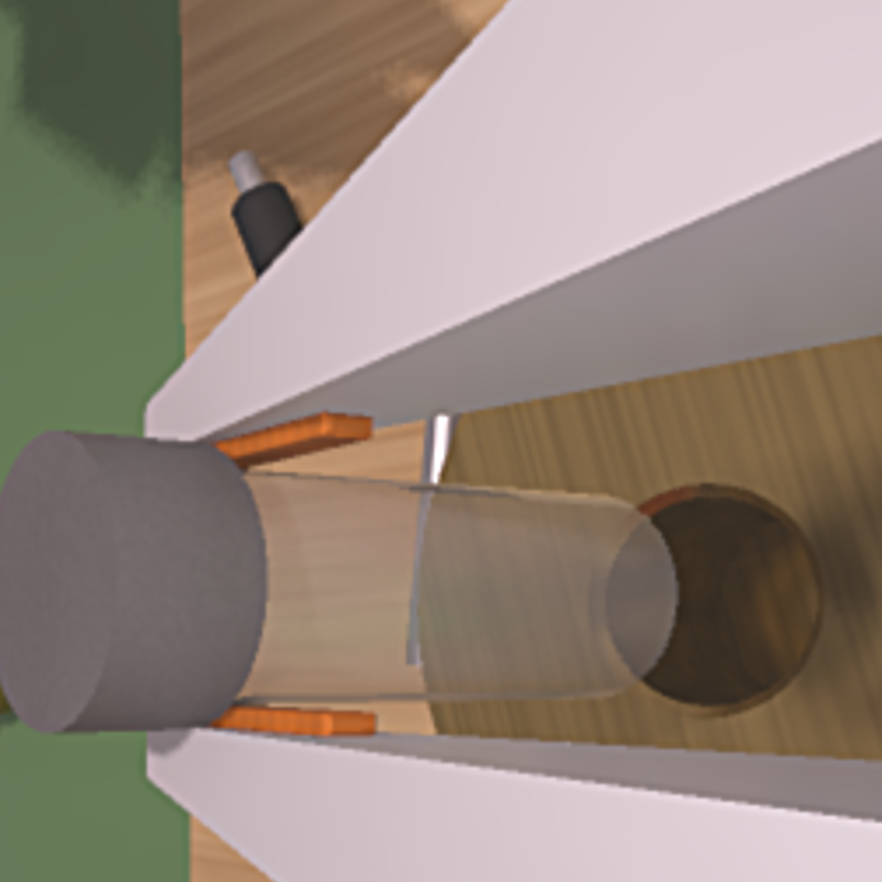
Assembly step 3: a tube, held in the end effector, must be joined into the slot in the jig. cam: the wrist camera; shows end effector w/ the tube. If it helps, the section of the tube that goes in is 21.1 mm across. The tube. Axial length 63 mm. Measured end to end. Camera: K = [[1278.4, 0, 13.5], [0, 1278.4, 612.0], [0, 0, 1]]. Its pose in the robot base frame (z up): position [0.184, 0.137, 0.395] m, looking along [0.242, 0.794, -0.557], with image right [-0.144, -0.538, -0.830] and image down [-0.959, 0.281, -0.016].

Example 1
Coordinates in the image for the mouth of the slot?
(697, 601)

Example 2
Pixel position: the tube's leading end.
(594, 597)

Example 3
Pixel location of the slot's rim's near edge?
(810, 605)

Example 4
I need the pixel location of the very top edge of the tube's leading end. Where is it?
(598, 505)

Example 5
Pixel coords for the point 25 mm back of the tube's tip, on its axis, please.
(404, 591)

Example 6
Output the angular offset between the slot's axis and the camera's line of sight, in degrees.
28

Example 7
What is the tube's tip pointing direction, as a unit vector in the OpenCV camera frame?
[0.91, 0.02, 0.41]

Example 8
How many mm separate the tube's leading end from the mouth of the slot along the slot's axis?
20.5 mm

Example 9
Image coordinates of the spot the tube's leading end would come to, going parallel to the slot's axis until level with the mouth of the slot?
(699, 601)

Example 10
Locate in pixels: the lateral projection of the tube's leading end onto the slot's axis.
(592, 597)

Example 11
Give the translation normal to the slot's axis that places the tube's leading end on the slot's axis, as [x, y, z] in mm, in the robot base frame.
[0.0, 0.2, 0.0]

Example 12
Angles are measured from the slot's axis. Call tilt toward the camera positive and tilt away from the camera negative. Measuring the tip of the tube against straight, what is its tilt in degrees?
+10°

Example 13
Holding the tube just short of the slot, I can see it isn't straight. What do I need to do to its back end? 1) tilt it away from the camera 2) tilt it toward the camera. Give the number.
2

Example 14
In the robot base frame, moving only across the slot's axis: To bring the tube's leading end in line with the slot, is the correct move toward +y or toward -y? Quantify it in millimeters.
0.2 mm +y

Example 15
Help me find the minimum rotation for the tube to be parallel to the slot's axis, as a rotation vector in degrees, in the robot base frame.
[9, -3, 0]
